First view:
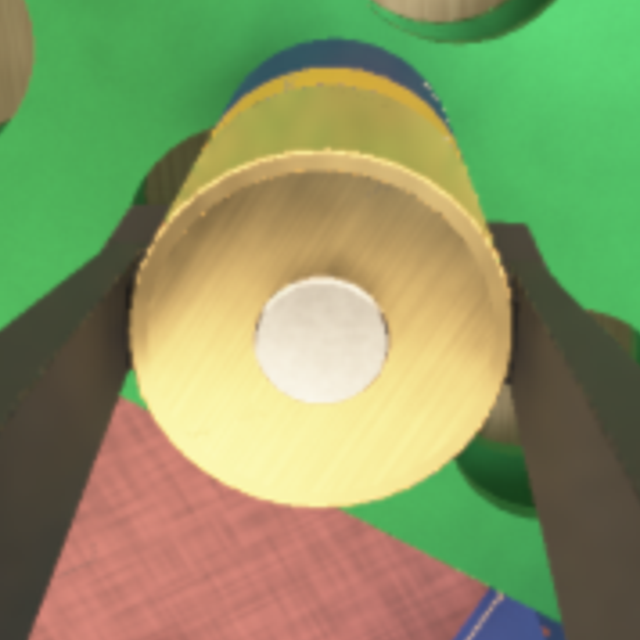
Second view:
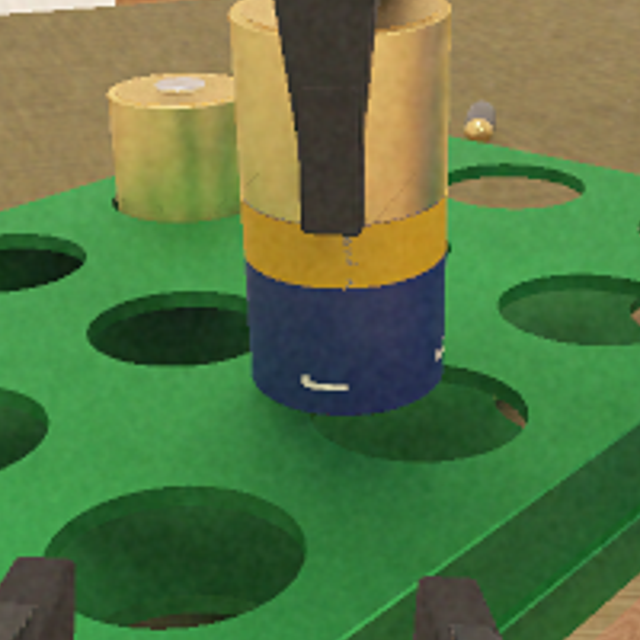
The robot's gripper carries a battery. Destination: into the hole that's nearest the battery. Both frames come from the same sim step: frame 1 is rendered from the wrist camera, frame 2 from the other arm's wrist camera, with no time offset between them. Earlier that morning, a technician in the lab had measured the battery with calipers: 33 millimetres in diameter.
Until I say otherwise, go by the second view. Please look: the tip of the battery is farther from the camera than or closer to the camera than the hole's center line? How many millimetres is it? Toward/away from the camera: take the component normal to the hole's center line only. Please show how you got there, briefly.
The second view: leading end at [347, 369], hole at [418, 409]
The first view: leading end at [335, 153], hole at [252, 242]
Let g be the gap along the axis, d the offset away from the second view's camera, and s the offset to the right in the second view
s ≈ -11.9 mm
In the second view it looks 6.6 mm out along the axis: 0.89 g + 0.45 d + 0.01 s = 6.6
In the first view it looks 10.1 mm across the axis (right is positive): 0.97 d + 0.23 s = 10.1
Solving: g = 0.9 mm, d = 13.2 mm
Answer: farther, 13.2 mm
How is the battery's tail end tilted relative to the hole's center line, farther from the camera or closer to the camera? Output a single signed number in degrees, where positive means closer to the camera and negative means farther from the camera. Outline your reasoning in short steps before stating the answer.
Leading end at [347, 369]
20 mm back along its center line: [345, 261]
If it were straight, that would be at [346, 259]
The difference has a component of 2.4 px closer to the camera
At about 2.15 px/mm, that's 2.4 / 2.15 = 1.1 mm
Its tail end leans asin(1.1 / 20) = 3° that way, so its leading end points farther from the camera
Answer: +3
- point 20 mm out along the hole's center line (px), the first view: [246, 297]
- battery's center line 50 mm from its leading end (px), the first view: [325, 288]
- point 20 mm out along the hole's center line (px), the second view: [420, 295]
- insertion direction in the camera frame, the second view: [0.01, 0.88, 0.47]
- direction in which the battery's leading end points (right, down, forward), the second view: [0.02, 0.85, 0.52]
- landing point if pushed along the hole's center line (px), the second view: [347, 374]
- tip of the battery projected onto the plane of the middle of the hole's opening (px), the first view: [335, 152]
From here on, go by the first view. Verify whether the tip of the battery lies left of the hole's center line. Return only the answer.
no
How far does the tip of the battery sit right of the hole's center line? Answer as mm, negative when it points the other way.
+11.7
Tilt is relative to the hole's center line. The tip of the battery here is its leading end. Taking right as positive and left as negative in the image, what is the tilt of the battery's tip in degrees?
3°
